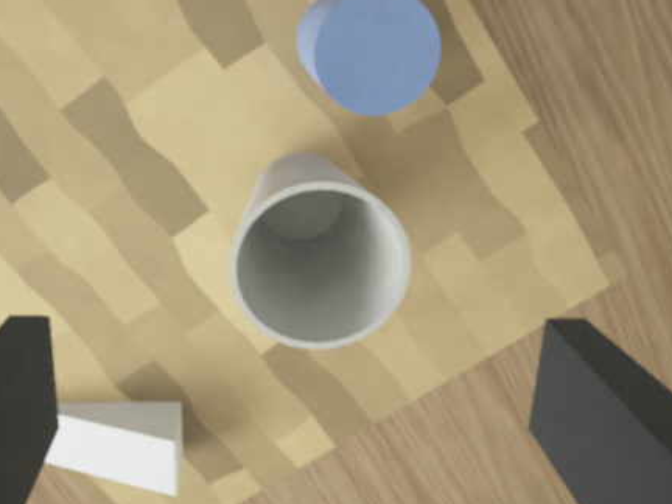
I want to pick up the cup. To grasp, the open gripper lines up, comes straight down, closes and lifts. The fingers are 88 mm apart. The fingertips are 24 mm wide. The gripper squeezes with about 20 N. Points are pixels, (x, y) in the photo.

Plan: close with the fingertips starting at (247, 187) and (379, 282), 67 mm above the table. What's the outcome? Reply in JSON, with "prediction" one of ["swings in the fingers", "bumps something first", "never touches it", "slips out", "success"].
{"prediction": "success"}
